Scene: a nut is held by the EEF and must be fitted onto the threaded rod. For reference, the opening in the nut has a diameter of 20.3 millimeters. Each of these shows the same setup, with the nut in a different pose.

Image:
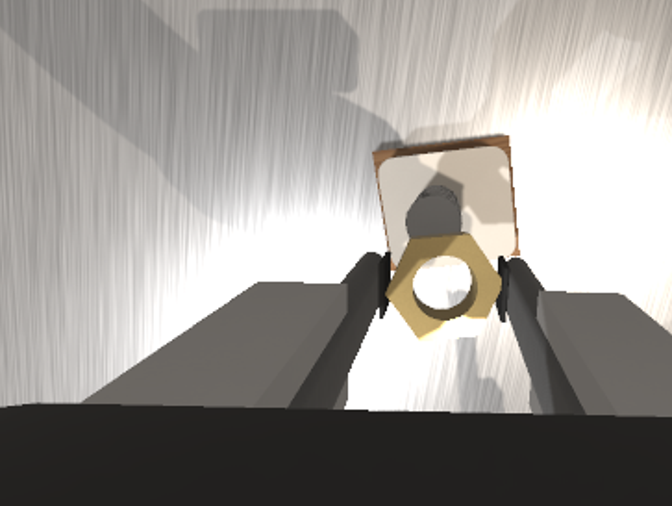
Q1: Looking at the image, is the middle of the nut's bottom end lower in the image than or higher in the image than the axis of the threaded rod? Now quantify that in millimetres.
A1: lower, 19.1 mm
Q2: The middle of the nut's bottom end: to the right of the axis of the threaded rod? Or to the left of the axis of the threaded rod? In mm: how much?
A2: right, 2.6 mm
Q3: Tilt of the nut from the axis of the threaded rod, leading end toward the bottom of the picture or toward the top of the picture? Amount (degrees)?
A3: down, 7°
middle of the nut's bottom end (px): [442, 280]
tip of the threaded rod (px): [433, 224]
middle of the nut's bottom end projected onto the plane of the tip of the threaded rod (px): [442, 278]

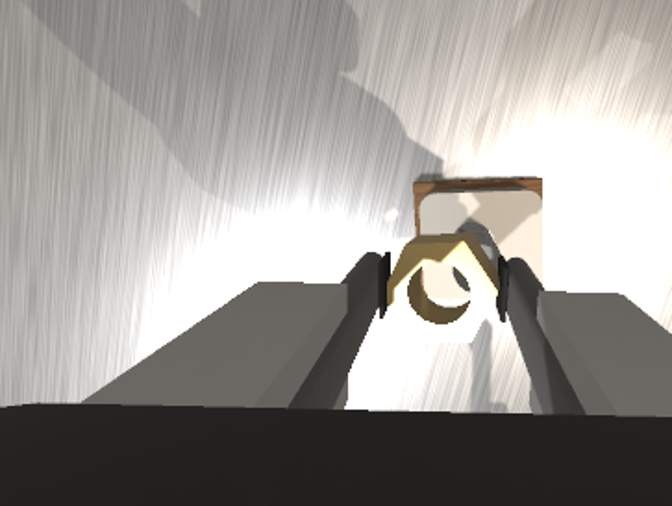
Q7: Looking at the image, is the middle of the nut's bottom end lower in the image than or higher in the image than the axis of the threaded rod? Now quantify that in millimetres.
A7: lower, 1.0 mm
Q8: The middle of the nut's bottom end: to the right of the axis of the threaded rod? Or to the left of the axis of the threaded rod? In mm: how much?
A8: left, 11.1 mm
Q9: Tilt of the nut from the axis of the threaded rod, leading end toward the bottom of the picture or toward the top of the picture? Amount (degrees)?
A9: 0°
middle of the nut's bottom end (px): [448, 279]
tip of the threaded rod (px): [478, 268]
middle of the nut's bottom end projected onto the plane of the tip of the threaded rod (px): [448, 271]

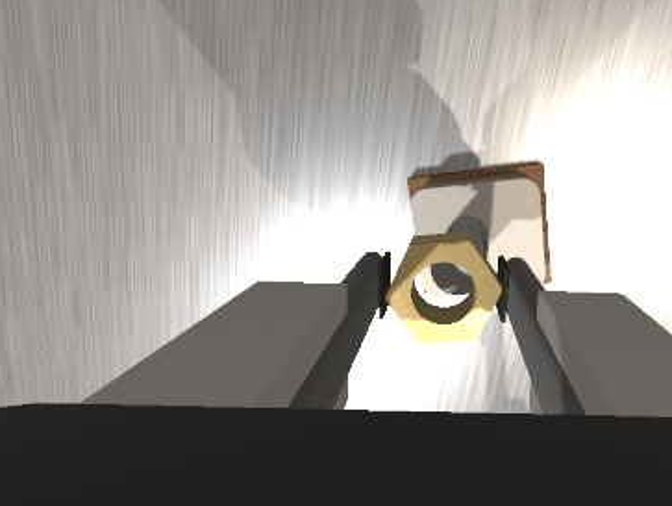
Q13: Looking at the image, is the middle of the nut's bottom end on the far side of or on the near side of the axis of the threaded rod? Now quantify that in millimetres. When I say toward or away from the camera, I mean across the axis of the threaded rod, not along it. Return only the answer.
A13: far side, 4.1 mm
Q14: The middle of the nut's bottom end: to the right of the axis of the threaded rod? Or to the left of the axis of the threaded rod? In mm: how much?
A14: left, 3.2 mm
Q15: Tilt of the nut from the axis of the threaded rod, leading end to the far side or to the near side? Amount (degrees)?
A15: far side, 4°
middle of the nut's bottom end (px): [444, 279]
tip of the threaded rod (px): [457, 269]
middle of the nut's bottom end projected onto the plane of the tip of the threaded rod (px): [445, 277]
